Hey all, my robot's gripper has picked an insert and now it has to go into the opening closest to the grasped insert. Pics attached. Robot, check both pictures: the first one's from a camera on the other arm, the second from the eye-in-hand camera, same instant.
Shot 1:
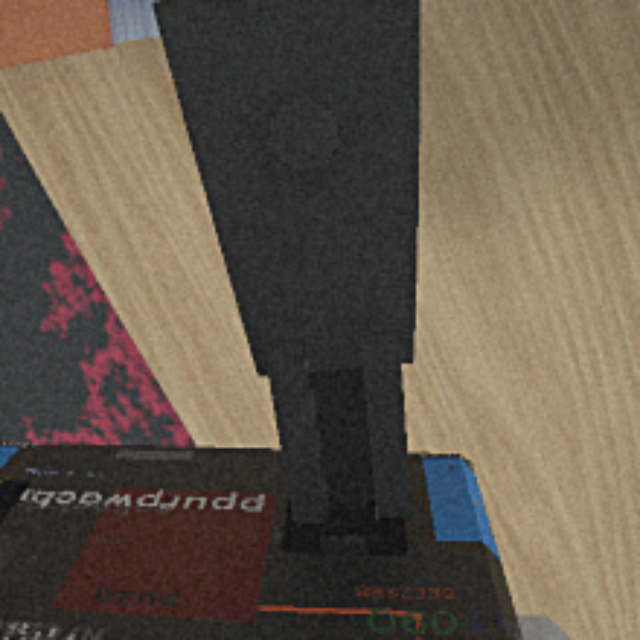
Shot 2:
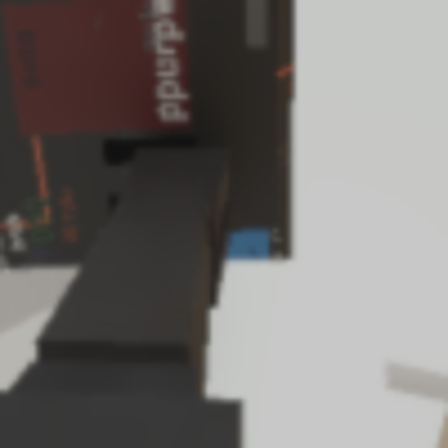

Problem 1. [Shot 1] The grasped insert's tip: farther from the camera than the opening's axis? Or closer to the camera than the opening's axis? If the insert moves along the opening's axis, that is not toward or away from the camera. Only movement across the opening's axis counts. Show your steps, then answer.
Shot 1: tip at [352, 488], opening at [344, 521]
Shot 2: tip at [186, 187], opening at [153, 178]
Let g be the gap along the axis, d the offset away from shot 1's camera, and s the offset to the right in shot 1
s ≈ 0.6 mm
In shot 1 it looks 3.0 mm out along the axis: 0.85 g + 0.53 d = 3.0
In shot 2 it looks 3.8 mm across the axis (right is positive): 0.99 d + 0.14 s = 3.8
Solving: g = 1.2 mm, d = 3.8 mm
Answer: farther
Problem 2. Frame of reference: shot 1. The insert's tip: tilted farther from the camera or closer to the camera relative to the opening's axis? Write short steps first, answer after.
If it were straight, the insert would be seen about 61° from end-on
It's seen about 56° from end-on
Its back end leans 61 - 56 = 5° closer to the camera, so its tip points farther from the camera
Answer: farther
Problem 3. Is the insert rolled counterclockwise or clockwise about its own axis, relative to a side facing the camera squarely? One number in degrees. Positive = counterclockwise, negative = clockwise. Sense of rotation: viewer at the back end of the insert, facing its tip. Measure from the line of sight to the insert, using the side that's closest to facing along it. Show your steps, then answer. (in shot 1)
Across its tip, its midline runs from [300, 492] to [405, 484]
Square to the camera, that would run from [300, 494] to [405, 482]
So it's rolled about 4° clockwise
Answer: -4
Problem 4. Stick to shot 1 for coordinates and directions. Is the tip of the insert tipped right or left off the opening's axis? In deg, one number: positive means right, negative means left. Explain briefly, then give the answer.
Tip at [352, 488]
30 mm back along its center line: [312, 159]
If it were straight, that would be at [362, 154]
The difference has a component of 48.0 px left
At about 13.02 px/mm, that's 48.0 / 13.02 = 3.7 mm
Its back end leans asin(3.7 / 30) = 7° that way, so its tip points right
Answer: 7
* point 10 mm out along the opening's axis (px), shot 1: [347, 418]
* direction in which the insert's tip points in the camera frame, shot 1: [0.12, 0.84, 0.53]
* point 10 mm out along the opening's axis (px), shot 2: [148, 229]
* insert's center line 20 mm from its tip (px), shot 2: [160, 279]
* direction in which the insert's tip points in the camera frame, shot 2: [0.03, -0.58, 0.82]
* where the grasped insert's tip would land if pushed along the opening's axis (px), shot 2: [186, 181]
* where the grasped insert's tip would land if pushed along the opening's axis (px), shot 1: [352, 500]
